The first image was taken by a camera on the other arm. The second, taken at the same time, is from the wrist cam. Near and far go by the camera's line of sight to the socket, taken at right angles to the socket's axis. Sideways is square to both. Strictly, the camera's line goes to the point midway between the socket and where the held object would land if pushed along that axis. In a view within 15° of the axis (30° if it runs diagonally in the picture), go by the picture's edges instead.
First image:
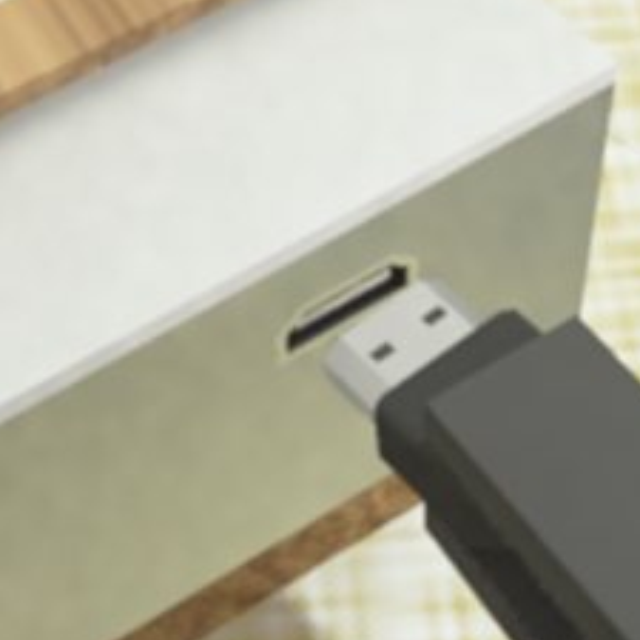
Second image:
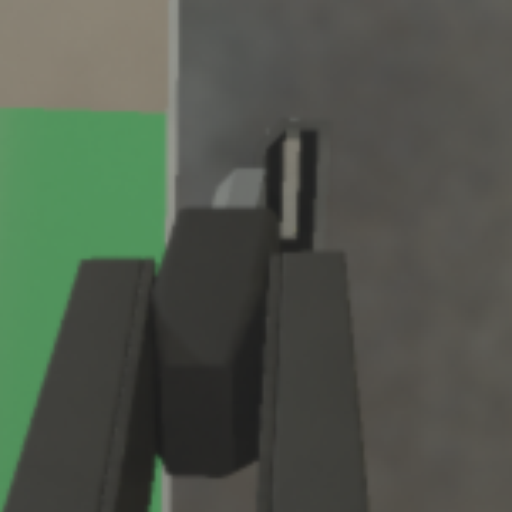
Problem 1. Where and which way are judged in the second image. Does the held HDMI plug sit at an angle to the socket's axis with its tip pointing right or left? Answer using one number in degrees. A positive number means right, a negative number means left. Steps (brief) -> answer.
Tip at (242, 234)
20 mm back along its center line: (211, 363)
If it were straight, that would be at (222, 376)
The difference has a component of 12.6 px left
At about 12.16 px/mm, that's 12.6 / 12.16 = 1.0 mm
Its tail end leans asin(1.0 / 20) = 3° that way, so its tip points right
=> +3
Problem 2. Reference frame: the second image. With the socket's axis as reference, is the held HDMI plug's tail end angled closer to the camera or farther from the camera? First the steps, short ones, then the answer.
If it were straight, the held HDMI plug would be seen about 35° from end-on
It's seen about 32° from end-on
Its tail end leans 35 - 32 = 3° closer to the camera, so its tip points farther from the camera
=> closer
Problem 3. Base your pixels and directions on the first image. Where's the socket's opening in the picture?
(347, 303)
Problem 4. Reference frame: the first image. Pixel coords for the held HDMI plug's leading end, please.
(380, 321)
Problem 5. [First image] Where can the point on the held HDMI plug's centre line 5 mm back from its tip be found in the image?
(414, 353)
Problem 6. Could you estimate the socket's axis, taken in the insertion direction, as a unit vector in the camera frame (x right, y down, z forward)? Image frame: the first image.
[-0.54, -0.63, 0.57]
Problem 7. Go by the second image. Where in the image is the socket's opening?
(289, 194)
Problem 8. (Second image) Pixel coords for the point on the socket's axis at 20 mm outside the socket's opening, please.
(277, 325)
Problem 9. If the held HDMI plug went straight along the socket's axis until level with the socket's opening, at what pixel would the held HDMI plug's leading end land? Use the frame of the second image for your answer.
(247, 197)
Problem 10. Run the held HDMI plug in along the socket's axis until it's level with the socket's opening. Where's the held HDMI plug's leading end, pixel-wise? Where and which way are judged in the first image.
(342, 280)
